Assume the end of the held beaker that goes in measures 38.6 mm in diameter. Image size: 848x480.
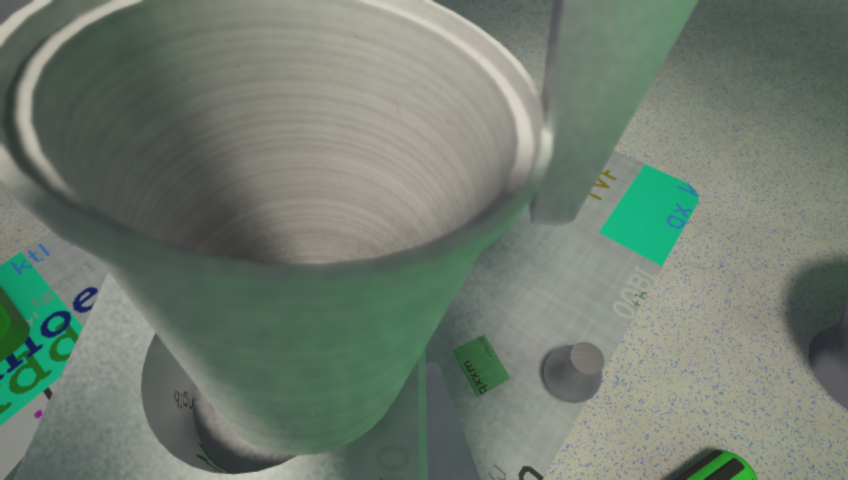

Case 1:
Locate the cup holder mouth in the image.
(259, 348)

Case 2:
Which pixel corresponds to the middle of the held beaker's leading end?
(312, 350)

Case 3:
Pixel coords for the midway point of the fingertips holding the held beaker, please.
(328, 202)

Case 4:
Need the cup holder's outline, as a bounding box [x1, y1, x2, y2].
[141, 255, 369, 473]

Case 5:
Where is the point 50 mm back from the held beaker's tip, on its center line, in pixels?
(310, 163)

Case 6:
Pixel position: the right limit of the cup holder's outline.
(369, 349)

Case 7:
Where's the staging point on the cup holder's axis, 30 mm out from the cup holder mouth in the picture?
(203, 286)

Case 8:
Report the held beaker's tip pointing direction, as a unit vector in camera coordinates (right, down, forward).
[-0.20, 0.62, 0.76]

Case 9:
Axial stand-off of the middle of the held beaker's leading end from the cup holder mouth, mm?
8.0 mm

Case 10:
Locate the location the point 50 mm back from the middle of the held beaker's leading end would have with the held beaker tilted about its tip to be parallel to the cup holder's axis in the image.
(214, 188)

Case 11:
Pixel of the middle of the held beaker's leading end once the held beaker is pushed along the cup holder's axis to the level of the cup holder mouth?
(319, 362)

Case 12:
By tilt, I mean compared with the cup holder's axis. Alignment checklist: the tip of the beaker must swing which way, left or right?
right

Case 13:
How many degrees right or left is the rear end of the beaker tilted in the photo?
10° right.

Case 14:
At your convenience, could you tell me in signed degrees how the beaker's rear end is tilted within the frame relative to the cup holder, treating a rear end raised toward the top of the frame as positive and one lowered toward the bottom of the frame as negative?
+5°

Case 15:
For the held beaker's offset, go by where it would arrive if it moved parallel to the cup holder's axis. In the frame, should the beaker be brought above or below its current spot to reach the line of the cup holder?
Above

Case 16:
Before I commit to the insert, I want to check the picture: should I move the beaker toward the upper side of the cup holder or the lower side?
Move it toward the upper side in the picture.
